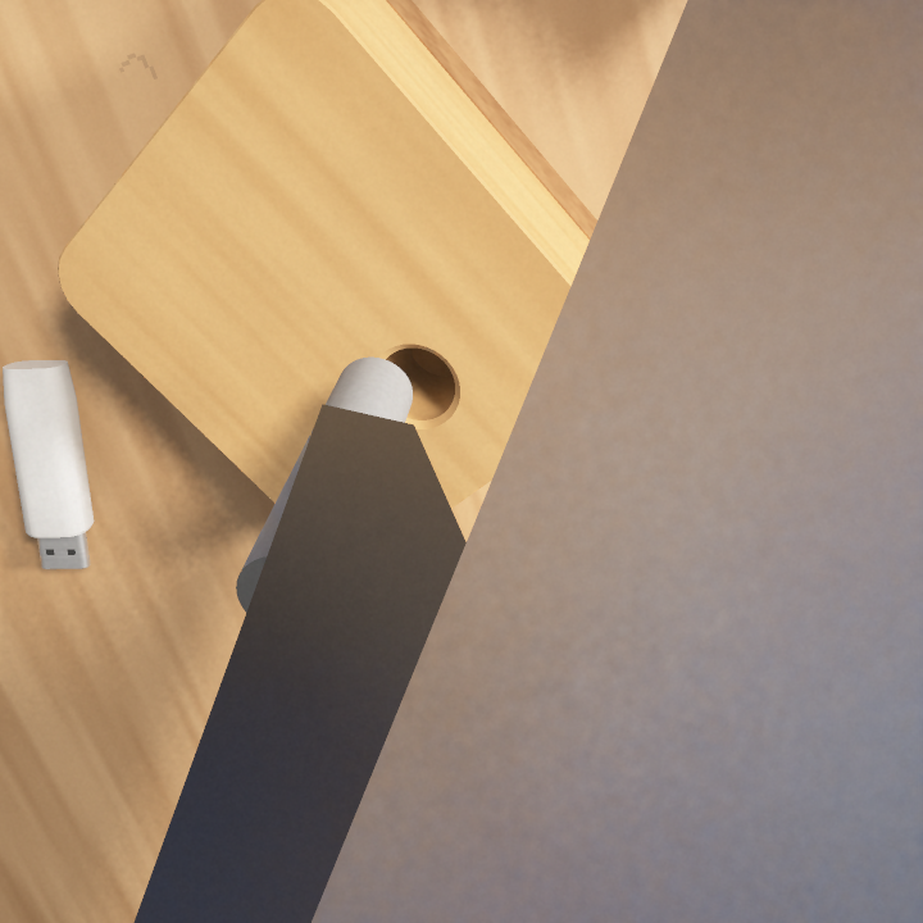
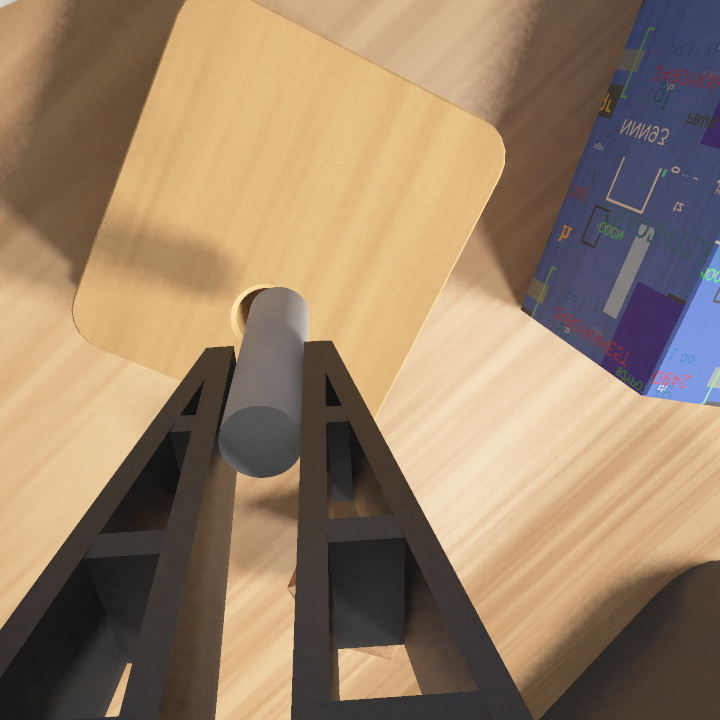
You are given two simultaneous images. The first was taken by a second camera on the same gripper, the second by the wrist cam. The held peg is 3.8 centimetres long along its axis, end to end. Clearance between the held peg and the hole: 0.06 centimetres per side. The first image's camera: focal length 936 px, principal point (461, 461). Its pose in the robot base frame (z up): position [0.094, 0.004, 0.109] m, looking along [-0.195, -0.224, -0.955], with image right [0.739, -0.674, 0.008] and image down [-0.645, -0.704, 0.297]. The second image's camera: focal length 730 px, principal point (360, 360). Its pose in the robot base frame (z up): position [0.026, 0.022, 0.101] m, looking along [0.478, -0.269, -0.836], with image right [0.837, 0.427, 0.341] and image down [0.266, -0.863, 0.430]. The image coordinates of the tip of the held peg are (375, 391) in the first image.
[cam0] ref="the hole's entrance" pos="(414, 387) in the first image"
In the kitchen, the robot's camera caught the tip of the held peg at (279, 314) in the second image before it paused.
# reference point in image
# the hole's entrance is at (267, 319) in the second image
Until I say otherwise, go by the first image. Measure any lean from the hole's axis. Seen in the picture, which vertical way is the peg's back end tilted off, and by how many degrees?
Down, 3°

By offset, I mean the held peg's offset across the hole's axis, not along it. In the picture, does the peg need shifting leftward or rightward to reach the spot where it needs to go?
It needs shifting rightward.

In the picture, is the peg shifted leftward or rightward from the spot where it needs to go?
It's shifted leftward.

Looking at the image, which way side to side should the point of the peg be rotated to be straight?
Right

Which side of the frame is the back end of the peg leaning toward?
Right

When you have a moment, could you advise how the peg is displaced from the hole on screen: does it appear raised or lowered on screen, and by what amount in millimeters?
Raised, 4 mm

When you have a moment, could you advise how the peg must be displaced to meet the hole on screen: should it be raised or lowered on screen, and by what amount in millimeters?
Lowered, 4 mm
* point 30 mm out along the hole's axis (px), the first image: (340, 504)
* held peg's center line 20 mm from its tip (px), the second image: (271, 370)
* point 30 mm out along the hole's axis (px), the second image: (254, 380)
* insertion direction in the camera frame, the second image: [-0.06, -0.33, 0.94]
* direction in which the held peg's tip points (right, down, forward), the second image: [-0.04, -0.43, 0.90]
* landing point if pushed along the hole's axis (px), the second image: (281, 299)
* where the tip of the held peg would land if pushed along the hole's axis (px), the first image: (397, 360)
